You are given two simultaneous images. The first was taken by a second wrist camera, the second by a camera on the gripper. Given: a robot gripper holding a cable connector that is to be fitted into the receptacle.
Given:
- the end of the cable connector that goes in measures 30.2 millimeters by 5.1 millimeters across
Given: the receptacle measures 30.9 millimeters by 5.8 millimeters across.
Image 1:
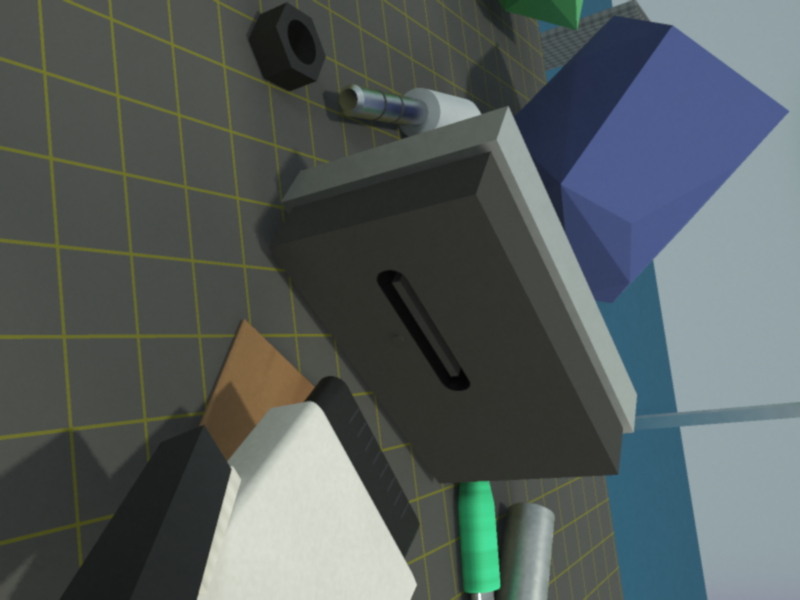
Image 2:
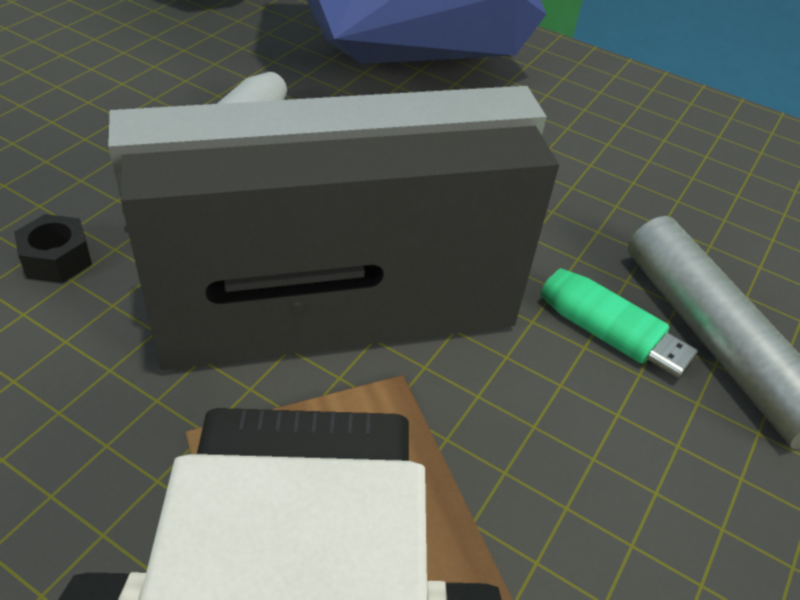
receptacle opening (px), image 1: (425, 334)
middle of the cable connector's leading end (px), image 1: (371, 456)
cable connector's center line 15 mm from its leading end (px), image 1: (329, 527)
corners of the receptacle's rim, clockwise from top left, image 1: (371, 274), (400, 267), (474, 388), (447, 392)
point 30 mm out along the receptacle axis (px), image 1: (376, 474)
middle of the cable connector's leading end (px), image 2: (307, 420)
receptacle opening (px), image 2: (296, 284)
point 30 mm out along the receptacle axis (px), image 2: (324, 426)
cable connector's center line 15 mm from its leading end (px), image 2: (297, 510)
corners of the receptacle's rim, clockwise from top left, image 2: (204, 281), (384, 263), (382, 286), (208, 305)
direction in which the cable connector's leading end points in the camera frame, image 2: [0.01, -0.71, 0.71]
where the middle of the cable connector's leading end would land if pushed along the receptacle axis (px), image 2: (283, 286)
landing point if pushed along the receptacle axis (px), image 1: (418, 325)
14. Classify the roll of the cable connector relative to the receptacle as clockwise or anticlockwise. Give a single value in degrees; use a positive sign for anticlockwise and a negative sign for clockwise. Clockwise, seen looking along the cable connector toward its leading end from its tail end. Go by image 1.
2
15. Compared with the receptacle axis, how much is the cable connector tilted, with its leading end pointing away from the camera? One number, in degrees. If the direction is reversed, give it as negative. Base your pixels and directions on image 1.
11
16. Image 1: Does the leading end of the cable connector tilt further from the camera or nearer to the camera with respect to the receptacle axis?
further
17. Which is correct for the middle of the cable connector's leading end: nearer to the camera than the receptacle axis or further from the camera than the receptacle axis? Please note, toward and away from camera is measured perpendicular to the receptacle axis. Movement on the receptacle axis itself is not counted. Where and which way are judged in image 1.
nearer
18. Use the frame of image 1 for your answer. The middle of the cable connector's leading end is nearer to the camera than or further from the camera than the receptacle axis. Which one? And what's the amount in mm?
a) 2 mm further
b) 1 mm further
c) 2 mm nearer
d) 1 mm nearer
c
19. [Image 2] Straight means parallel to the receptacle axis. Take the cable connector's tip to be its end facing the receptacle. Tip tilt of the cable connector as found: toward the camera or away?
As found, the tip is tilted 3° away from the camera.
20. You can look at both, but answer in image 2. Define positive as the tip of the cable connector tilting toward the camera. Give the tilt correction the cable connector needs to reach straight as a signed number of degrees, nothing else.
3
